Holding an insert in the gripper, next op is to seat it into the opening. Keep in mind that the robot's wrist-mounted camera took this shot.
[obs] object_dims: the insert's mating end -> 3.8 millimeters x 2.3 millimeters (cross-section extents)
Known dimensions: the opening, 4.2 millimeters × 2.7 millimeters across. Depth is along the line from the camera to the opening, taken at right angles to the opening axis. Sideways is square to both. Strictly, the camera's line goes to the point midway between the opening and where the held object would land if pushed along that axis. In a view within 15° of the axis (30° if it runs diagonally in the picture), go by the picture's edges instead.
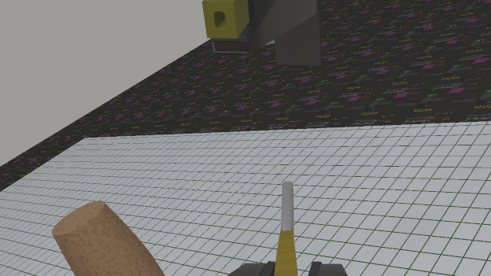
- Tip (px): [287, 187]
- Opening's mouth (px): [219, 20]
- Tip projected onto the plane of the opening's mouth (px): [304, 129]
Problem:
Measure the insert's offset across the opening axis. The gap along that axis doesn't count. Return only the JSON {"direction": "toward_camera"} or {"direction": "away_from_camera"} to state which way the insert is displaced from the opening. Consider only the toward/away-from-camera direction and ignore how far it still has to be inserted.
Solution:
{"direction": "away_from_camera"}
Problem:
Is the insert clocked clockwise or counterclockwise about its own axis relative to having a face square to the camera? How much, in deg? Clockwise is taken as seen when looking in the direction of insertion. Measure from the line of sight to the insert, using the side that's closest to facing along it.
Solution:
Counterclockwise, 5°
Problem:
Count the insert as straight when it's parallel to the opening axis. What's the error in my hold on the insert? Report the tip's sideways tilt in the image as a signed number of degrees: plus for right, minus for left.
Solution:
-9°
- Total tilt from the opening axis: 9°
